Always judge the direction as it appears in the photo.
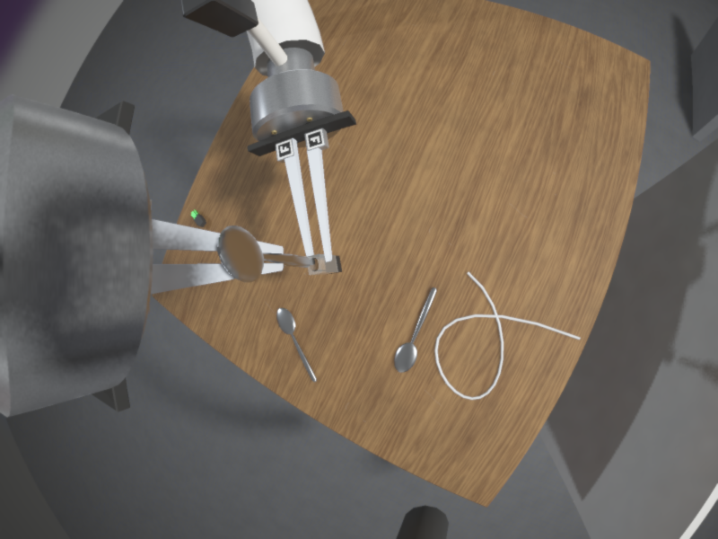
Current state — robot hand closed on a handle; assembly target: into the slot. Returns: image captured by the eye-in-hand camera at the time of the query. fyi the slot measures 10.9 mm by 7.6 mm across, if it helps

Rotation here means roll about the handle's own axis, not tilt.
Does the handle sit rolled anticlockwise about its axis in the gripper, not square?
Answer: yes
